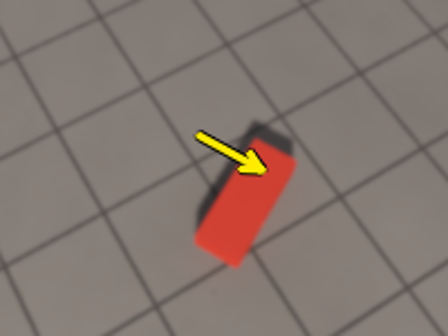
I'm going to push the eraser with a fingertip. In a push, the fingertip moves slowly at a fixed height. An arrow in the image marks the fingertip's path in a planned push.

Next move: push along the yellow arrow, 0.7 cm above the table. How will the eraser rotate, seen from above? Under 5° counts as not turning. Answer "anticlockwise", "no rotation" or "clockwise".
clockwise
